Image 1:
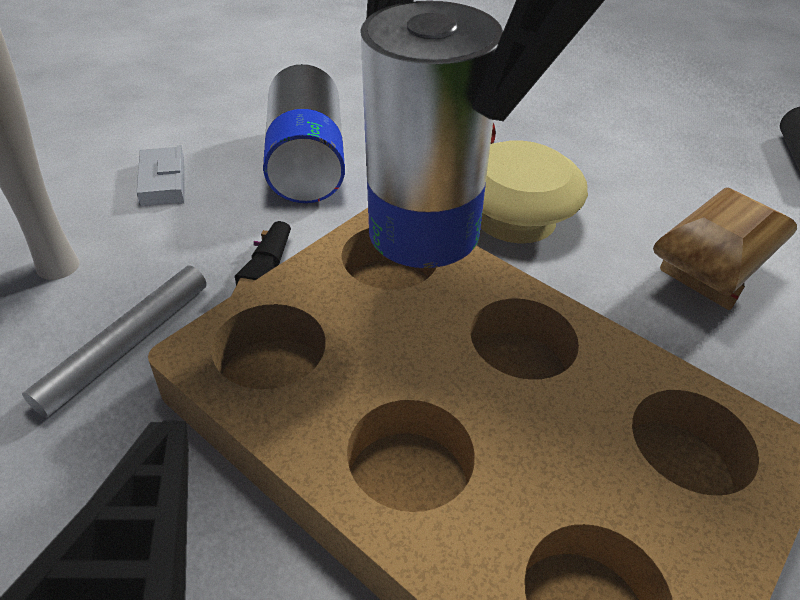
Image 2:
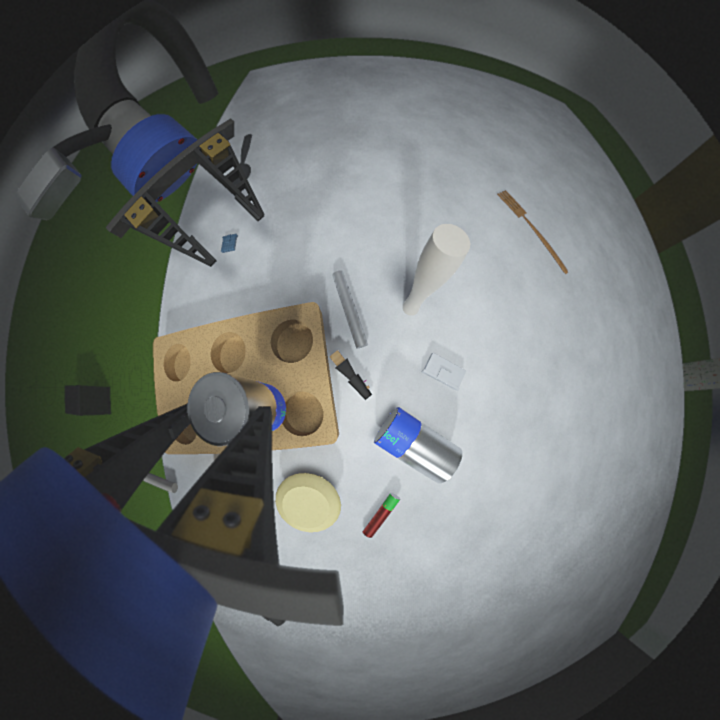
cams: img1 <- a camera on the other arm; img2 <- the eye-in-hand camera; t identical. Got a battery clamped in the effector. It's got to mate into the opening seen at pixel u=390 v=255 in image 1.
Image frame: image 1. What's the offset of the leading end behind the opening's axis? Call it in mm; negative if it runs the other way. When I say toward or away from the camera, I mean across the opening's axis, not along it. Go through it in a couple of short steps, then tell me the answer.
Image 1: leading end at [424, 230], opening at [390, 255]
Image 2: leading end at [262, 408], opening at [301, 414]
Let g be the gap along the axis, d the offset away from image 1's camera, and s the offset to the right in image 1
s ≈ 10.4 mm
In image 1 it looks 7.9 mm out along the axis: 0.75 g + 0.66 d - 0.02 s = 7.9
In image 2 it looks -12.9 mm across the axis (down is positive): 0.92 d + 0.39 s = -12.9
Solving: g = 27.0 mm, d = -18.4 mm
Answer: -18.4
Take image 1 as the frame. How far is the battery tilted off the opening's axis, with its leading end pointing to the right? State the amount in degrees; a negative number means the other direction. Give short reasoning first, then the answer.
Leading end at [424, 230]
50 mm back along its center line: [430, 73]
If it were straight, that would be at [439, 71]
The difference has a component of 9.3 px to the left
At about 4.1 px/mm, that's 9.3 / 4.1 = 2.3 mm
Its back end leans asin(2.3 / 50) = 3° that way, so its leading end points to the right
Answer: +3
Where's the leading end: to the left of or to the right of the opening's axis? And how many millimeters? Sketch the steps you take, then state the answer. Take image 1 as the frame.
Leading end at [424, 230], opening at [390, 255]
Gap along the axis ≈ 26.9 mm
Pushed straight in, it lands at [418, 294]
Its miss has a component of 30.7 px to the right
Scale that way ≈ 2.96 px/mm
Offset = 30.7 / 2.96 = 10.4 mm
Answer: 10.4 mm right
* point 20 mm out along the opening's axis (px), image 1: [392, 209]
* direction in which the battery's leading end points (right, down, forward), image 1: [0.00, 0.69, 0.72]
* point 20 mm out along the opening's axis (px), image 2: [294, 416]
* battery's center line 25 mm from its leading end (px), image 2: [247, 408]
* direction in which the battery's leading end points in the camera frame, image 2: [-0.02, 0.17, 0.99]
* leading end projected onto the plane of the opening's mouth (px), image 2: [274, 406]
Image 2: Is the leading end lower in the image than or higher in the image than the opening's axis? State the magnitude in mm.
10.8 mm higher
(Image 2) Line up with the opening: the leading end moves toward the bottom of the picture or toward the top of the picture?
down
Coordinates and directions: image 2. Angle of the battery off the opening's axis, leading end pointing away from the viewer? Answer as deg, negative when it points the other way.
+1
